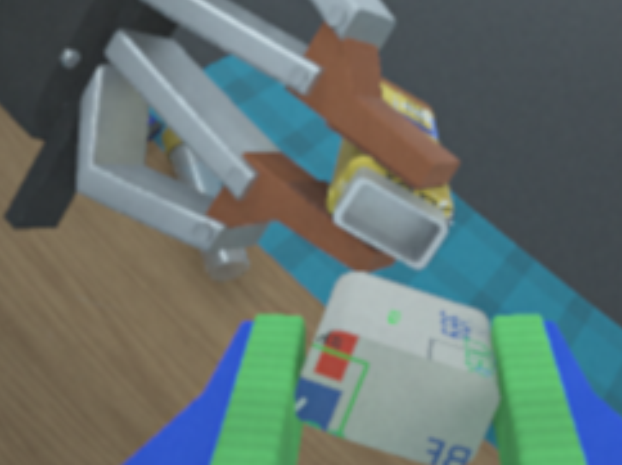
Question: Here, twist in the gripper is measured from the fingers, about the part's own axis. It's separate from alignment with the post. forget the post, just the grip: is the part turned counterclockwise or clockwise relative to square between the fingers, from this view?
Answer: clockwise
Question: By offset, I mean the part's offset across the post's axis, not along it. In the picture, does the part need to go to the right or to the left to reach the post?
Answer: It needs to go to the left.
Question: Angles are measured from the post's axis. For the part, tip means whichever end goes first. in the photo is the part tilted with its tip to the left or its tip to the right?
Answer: right
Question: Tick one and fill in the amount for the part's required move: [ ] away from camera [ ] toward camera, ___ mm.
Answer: Toward camera, 4.4 mm
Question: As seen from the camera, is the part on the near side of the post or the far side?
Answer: far
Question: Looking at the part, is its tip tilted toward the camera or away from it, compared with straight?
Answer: away
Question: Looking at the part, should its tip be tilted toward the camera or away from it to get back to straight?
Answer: toward
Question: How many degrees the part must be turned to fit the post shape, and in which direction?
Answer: 12° clockwise
